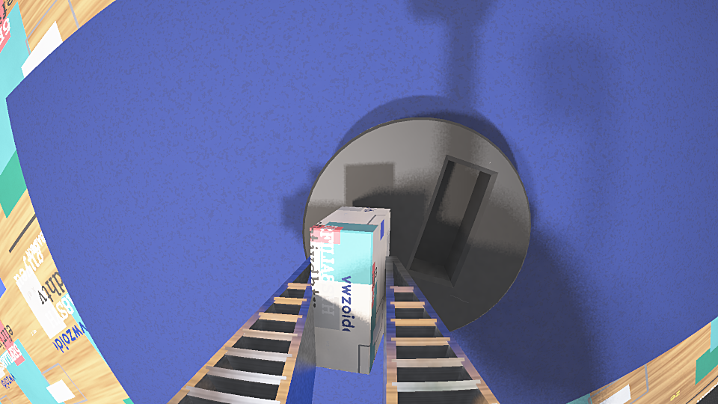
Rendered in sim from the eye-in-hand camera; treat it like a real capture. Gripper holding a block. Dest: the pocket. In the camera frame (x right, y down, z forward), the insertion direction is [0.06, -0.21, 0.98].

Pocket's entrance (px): (451, 224)
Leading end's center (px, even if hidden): (365, 267)
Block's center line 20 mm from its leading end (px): (353, 286)
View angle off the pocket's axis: 20°
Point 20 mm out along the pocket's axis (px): (461, 239)
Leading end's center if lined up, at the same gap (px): (455, 231)
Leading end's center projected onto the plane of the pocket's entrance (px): (366, 258)
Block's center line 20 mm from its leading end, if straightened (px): (363, 289)
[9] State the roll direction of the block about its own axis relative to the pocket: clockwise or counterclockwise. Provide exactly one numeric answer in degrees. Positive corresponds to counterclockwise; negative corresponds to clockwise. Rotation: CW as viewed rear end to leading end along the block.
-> 17
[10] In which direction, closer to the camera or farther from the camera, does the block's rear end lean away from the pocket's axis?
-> Closer
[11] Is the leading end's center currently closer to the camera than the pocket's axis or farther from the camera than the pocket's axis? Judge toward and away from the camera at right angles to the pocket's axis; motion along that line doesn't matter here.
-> Farther
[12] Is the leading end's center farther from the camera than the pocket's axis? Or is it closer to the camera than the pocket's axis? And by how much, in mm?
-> 5.8 mm farther
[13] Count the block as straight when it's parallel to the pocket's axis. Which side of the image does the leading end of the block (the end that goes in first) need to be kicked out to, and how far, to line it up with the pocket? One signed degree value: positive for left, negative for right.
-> 9°
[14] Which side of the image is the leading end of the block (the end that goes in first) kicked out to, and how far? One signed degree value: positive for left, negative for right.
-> -9°
